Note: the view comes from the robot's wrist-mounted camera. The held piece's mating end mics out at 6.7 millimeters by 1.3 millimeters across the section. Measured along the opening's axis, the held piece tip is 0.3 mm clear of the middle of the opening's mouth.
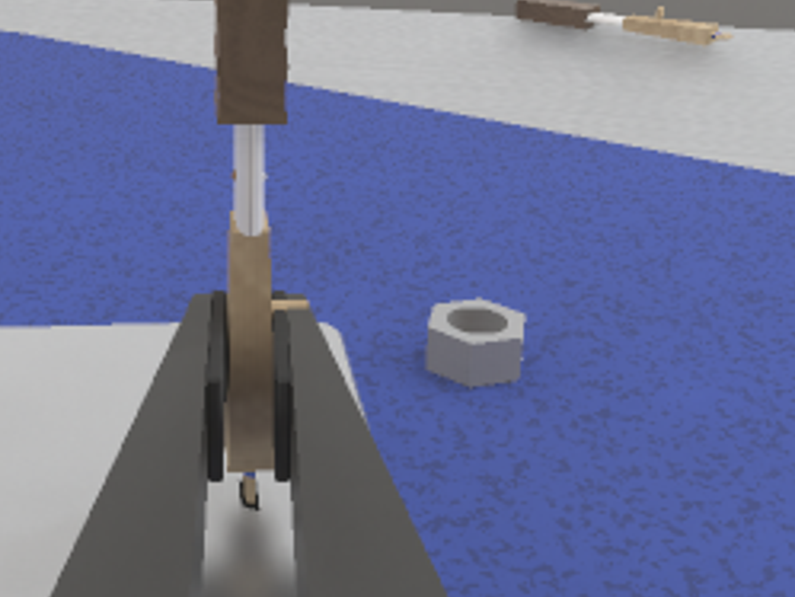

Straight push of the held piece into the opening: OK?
Yes. It's lined up and straight, so push it straight in.
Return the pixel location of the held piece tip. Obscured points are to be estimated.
(248, 492)
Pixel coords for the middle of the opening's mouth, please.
(248, 492)
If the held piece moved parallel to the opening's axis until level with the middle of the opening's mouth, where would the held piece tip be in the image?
(248, 494)
